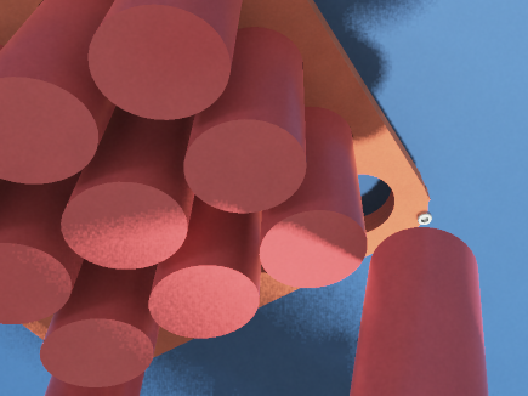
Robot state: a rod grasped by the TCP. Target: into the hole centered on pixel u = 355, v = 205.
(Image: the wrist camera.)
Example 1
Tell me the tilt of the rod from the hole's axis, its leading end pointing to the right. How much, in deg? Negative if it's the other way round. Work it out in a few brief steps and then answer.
Leading end at (423,272)
30 mm back along its center line: (419,379)
If it were straight, that would be at (451,390)
The difference has a component of 29.6 px to the left
At about 4.94 px/mm, that's 29.6 / 4.94 = 6.0 mm
Its back end leans asin(6.0 / 30) = 12° that way, so its leading end points to the right
=> 12

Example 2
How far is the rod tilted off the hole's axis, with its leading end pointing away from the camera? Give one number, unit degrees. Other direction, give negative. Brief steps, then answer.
If it were straight, the rod would be seen about 50° from end-on
It's seen about 42° from end-on
Its back end leans 50 - 42 = 8° nearer to the camera, so its leading end points further from the camera
=> 8

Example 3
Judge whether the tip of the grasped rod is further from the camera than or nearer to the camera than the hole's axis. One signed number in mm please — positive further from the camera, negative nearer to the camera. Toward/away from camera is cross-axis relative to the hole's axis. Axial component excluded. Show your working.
Leading end at (423,272), hole at (355,205)
Gap along the axis ≈ 54.0 mm
Pushed straight in, it lands at (391,138)
Its miss has a component of 58.5 px nearer to the camera
Scale that way ≈ 2.31 px/mm
Offset = 58.5 / 2.31 = 25.3 mm
=> -25.3

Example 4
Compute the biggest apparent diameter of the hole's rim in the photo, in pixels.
81 px

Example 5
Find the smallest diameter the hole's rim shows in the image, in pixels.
60 px

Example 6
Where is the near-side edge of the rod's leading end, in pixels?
(418,227)

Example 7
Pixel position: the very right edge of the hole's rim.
(394,197)

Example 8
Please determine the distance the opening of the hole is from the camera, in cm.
21.7 cm

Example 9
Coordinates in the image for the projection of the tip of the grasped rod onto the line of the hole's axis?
(374,350)

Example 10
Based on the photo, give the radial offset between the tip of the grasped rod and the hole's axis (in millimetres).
29.8 mm
